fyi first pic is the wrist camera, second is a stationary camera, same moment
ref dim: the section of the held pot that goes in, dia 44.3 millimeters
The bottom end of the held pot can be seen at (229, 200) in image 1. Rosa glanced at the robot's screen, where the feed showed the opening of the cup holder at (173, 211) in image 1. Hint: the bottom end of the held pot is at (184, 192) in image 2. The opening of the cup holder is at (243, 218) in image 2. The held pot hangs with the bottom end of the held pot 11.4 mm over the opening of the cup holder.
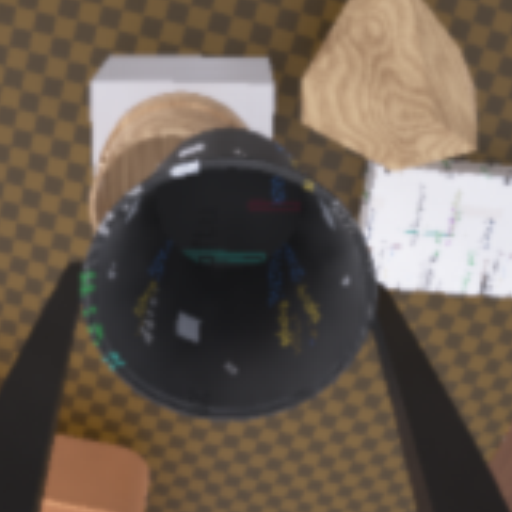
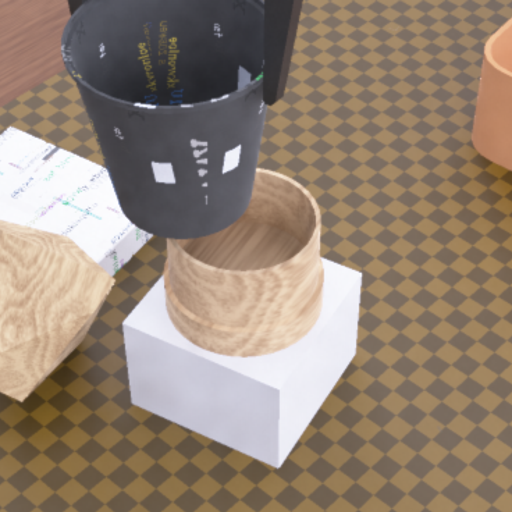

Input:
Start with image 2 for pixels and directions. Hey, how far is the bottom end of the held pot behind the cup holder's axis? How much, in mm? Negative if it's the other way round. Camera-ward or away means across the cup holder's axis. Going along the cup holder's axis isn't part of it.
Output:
+1.7
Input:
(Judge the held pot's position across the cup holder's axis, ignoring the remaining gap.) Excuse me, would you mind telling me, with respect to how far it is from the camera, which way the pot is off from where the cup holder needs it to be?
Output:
Too far from the camera
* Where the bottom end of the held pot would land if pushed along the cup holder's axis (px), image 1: (229, 186)
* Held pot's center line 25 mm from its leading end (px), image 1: (229, 234)
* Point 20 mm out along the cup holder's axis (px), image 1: (168, 237)
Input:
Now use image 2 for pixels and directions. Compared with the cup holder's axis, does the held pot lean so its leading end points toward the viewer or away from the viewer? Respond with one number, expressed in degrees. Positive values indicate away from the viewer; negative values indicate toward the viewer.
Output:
+0.5
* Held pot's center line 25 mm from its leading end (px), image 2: (180, 133)
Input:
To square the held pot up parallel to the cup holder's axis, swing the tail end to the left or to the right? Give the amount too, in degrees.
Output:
1.0 degrees right
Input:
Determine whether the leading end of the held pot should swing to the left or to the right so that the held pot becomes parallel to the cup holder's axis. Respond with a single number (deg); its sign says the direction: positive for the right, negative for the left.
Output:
-1.0
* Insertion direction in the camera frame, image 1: [0.09, -0.40, 0.91]
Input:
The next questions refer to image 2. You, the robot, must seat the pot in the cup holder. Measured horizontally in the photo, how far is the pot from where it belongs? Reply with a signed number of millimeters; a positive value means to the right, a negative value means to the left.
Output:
-19.1 mm
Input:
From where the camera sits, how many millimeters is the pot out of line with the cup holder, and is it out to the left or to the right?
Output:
19.1 mm, to the left
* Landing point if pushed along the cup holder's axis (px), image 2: (186, 217)
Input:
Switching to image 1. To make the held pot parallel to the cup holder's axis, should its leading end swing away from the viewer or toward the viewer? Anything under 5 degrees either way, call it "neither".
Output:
neither
